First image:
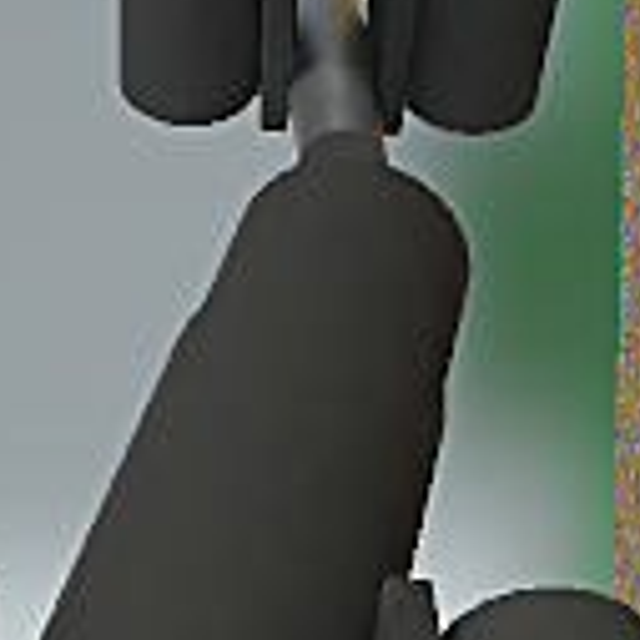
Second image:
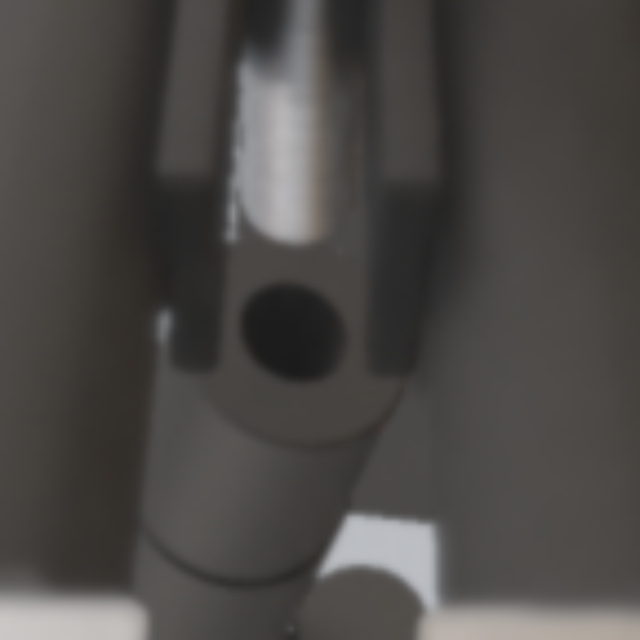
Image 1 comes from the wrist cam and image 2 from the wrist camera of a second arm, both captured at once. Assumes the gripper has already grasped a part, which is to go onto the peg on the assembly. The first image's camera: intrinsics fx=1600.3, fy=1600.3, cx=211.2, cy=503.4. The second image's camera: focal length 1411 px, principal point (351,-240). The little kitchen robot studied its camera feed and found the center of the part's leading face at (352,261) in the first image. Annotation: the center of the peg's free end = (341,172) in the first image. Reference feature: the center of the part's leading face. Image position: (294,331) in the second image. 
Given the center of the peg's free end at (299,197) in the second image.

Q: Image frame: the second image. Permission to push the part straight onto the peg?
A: No. Swing the part's tail end 14° right and 3° toward the camera, pivoting on its leading end. Then guide it straight on.
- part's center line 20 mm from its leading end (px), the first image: (291,438)
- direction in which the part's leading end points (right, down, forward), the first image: [0.24, -0.64, 0.73]
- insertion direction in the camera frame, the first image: [0.00, -0.63, 0.78]
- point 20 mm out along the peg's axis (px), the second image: (291,406)
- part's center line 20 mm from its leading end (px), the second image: (223,495)
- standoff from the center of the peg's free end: 12.6 mm
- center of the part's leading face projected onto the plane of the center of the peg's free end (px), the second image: (299,194)
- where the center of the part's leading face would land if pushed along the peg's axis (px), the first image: (341,175)
